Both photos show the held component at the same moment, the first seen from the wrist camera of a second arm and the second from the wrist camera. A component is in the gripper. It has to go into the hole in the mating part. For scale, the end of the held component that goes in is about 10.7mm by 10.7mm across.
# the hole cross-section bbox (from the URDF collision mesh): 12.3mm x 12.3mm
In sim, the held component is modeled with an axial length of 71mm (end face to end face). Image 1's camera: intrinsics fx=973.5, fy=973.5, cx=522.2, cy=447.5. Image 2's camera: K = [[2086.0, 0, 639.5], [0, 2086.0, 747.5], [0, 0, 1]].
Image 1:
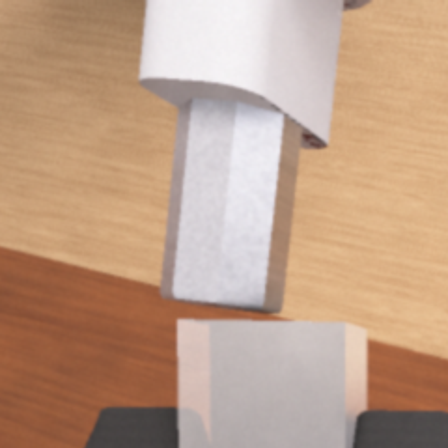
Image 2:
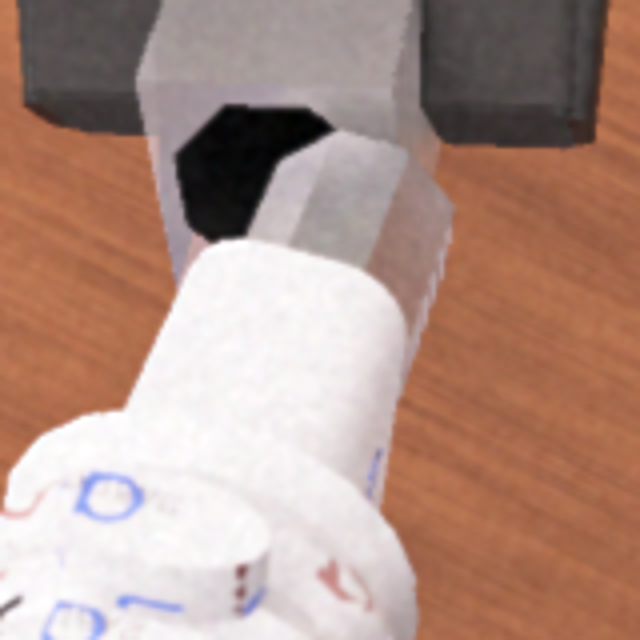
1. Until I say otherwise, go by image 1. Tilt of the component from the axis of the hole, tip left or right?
left

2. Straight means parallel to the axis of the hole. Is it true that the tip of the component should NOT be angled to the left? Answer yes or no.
yes
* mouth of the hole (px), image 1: (279, 324)
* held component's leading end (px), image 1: (221, 306)
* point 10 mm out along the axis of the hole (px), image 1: (279, 221)
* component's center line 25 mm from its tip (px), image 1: (248, 46)
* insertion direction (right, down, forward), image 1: [-0.01, 1.00, 0.08]
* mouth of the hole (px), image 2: (279, 193)
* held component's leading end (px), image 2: (366, 209)
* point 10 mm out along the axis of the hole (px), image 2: (252, 296)
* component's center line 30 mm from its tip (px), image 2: (228, 560)
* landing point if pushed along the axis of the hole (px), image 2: (369, 192)
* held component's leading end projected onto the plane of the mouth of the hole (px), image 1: (221, 323)
